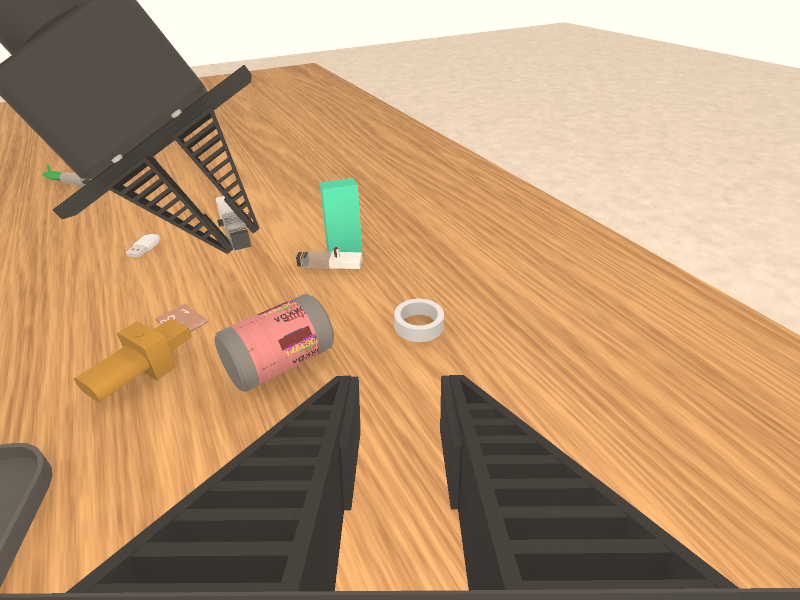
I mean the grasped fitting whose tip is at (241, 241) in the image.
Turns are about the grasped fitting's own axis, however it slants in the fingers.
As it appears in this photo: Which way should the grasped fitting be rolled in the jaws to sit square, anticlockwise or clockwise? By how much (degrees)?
27° anticlockwise
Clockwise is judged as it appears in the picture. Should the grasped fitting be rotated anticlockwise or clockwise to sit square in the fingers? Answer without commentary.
Anticlockwise
